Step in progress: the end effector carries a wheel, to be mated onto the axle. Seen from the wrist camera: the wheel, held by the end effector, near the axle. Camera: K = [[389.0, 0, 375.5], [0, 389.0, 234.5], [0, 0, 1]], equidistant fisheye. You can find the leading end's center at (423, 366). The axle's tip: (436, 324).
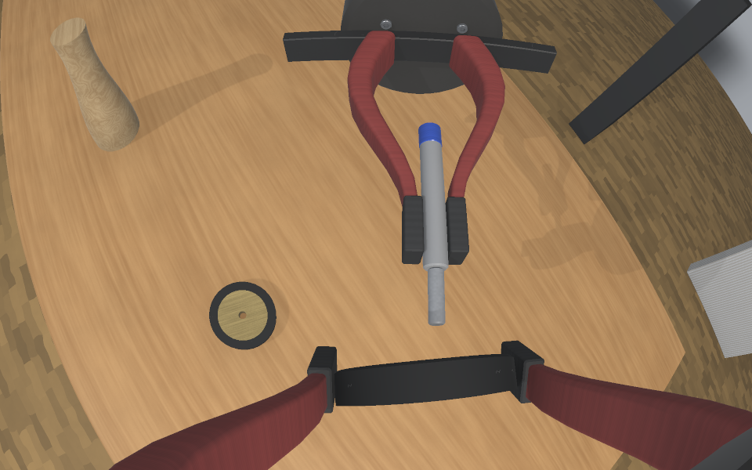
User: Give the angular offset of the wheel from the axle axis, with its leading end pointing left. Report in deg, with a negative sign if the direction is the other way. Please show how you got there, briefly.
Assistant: Leading end at (423, 366)
10 mm back along its center line: (426, 401)
If it were straight, that would be at (423, 401)
The difference has a component of 3.2 px right
At about 3.59 px/mm, that's 3.2 / 3.59 = 0.9 mm
Its tail end leans asin(0.9 / 10) = 5° that way, so its leading end points left
Answer: 5
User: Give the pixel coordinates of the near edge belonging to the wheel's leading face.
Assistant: (422, 359)
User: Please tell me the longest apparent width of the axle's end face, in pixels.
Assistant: 14 px
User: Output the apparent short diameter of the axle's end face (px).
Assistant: 2 px
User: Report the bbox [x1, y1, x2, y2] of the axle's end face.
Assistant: [429, 323, 443, 325]
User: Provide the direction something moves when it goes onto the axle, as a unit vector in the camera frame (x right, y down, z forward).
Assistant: [0.03, -0.92, 0.39]
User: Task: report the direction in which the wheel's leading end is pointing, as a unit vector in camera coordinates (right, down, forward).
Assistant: [-0.06, -0.91, 0.40]
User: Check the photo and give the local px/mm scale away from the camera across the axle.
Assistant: 0.6
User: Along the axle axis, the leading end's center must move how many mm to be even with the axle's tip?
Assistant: 12.9 mm
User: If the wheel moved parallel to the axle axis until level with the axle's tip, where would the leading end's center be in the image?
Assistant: (423, 322)
